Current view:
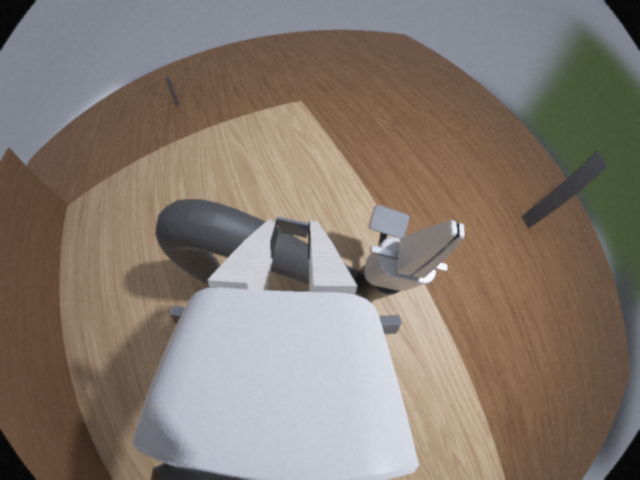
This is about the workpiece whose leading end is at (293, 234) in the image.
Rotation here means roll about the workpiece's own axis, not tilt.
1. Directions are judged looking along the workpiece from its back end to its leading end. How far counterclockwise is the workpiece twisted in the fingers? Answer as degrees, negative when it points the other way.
-10.6
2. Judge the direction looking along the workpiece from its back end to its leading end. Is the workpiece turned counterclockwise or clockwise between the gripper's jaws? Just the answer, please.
clockwise
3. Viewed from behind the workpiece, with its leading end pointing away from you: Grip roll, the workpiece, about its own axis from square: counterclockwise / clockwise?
clockwise
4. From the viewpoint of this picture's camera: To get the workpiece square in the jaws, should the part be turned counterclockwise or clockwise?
counterclockwise
